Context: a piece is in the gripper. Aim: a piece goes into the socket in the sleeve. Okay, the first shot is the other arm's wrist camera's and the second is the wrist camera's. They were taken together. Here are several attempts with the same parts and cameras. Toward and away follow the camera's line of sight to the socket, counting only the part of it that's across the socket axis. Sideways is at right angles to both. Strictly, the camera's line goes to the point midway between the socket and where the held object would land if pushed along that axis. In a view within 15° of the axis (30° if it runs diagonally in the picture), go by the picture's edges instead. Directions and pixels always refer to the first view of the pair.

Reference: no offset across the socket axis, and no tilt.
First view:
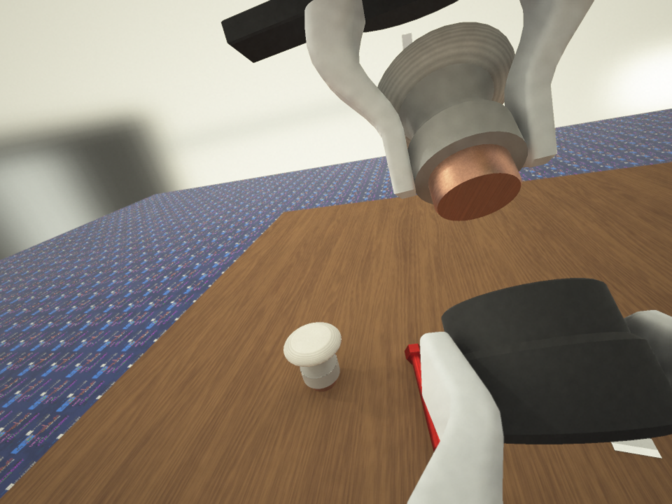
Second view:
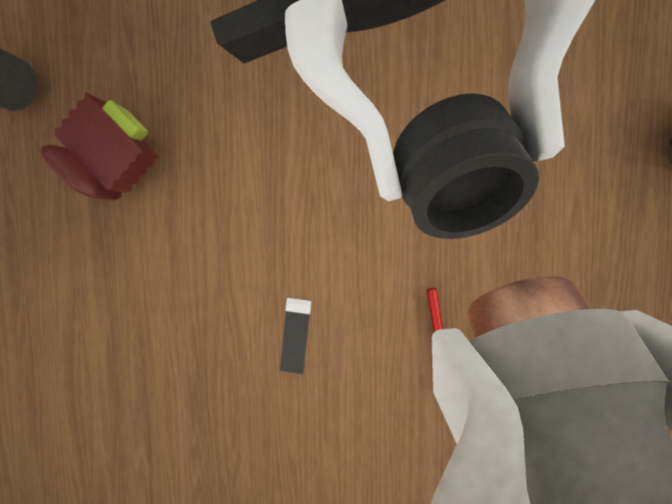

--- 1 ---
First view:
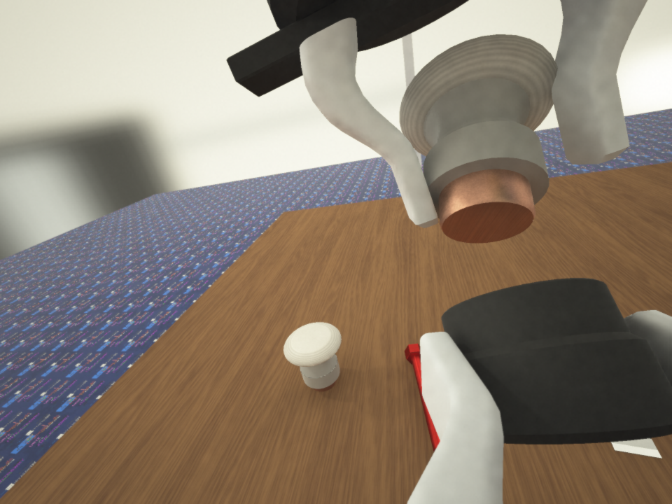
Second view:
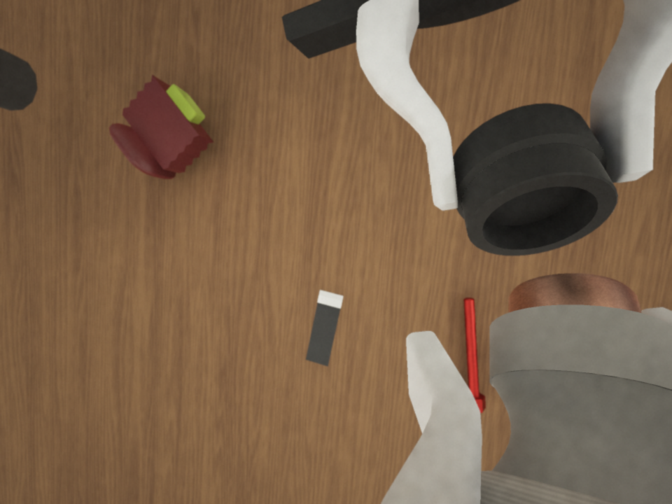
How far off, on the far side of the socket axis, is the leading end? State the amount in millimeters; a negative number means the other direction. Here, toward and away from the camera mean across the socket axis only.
-0.3

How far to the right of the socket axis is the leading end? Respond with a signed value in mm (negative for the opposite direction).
-0.3

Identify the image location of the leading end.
[485, 225]

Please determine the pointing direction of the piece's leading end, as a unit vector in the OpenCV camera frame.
[-0.10, 0.91, -0.41]

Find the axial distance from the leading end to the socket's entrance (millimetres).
20.5

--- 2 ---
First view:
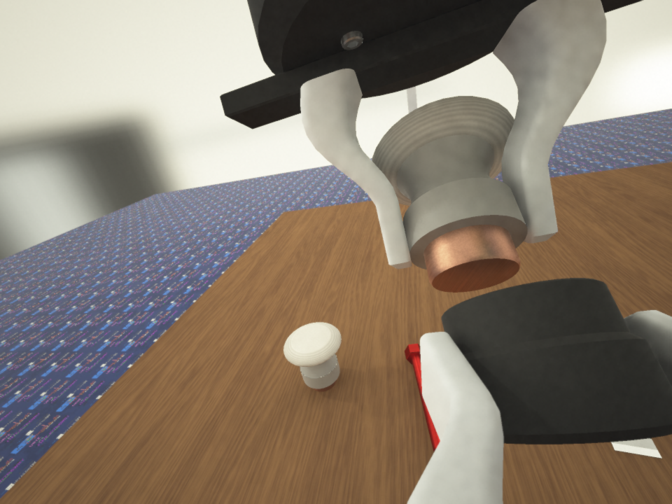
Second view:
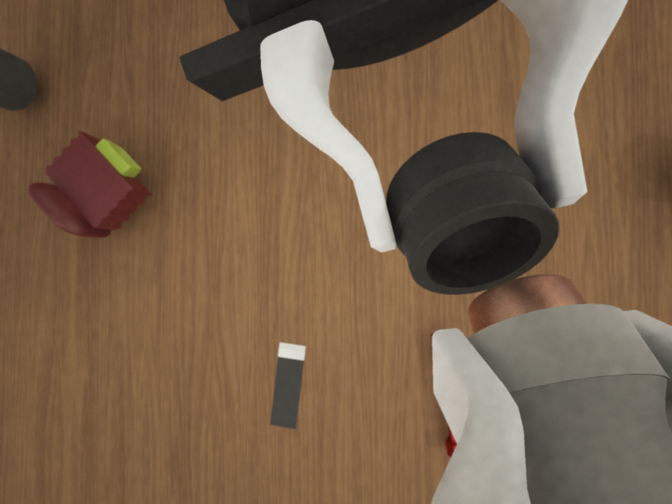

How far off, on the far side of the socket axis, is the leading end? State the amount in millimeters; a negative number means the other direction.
3.1

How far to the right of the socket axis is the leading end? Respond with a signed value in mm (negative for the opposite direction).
-6.5

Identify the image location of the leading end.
[474, 277]

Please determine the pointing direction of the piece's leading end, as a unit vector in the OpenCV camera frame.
[0.05, 0.88, -0.48]

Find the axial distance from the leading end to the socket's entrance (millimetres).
9.2

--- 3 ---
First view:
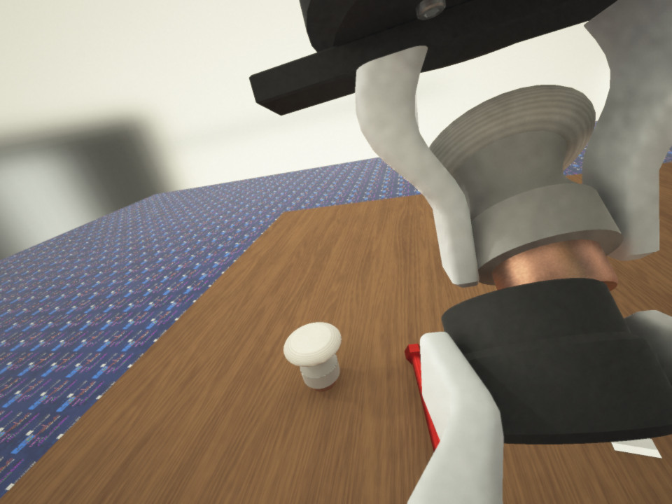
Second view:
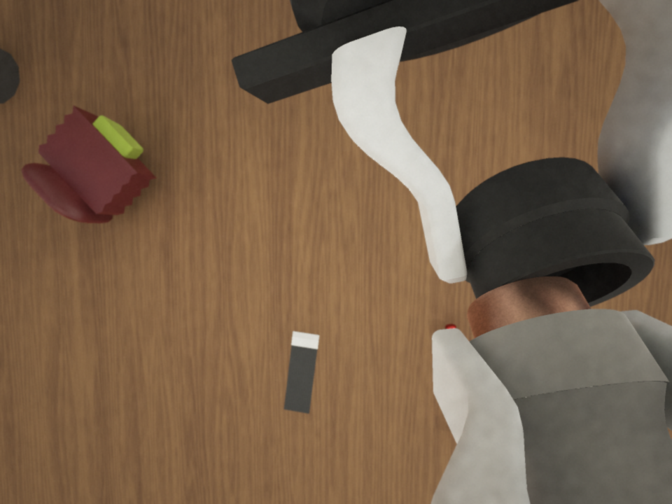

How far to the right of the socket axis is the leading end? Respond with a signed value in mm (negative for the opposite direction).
7.9

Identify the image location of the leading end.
[557, 298]

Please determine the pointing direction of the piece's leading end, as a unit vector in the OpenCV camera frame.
[0.09, 0.89, -0.45]

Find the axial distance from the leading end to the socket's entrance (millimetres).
0.1
